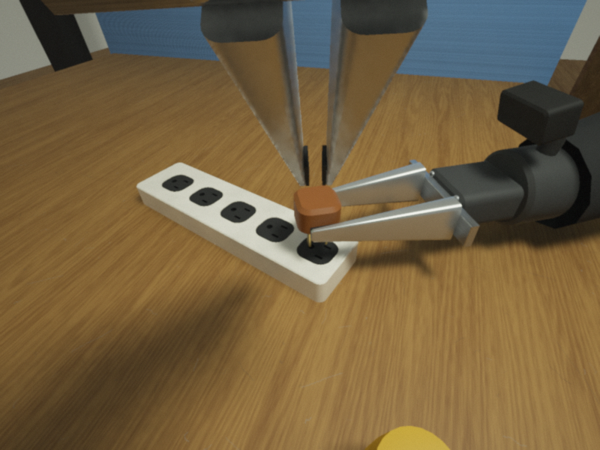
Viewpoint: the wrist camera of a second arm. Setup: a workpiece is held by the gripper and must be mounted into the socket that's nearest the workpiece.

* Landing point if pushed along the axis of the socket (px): (315, 245)
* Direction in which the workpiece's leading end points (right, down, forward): [0.01, 0.74, 0.67]
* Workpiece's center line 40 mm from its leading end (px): (317, 197)
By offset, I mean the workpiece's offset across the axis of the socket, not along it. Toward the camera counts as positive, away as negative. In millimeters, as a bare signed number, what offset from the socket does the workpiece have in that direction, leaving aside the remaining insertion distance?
-4
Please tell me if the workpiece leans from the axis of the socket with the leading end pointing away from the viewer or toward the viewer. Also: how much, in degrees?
Away, 0.9°
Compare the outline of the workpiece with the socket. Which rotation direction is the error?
Clockwise
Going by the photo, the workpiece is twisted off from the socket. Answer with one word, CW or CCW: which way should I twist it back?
CCW
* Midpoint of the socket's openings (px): (317, 249)
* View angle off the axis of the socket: 44.4°
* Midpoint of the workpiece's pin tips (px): (315, 238)
